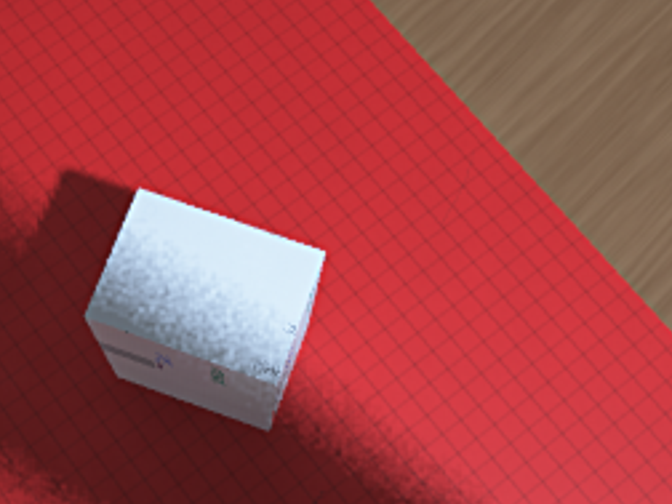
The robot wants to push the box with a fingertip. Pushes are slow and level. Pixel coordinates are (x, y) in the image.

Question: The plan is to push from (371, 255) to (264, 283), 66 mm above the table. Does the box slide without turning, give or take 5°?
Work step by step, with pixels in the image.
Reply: In the image, it goes mostly left.
The center of mass is at (210, 321). Projected to the push's height, it's at (207, 299).
The push's line passes through the center of mass.
Pushing left, through the center of mass, slides it with almost no turn.
Answer: Yes
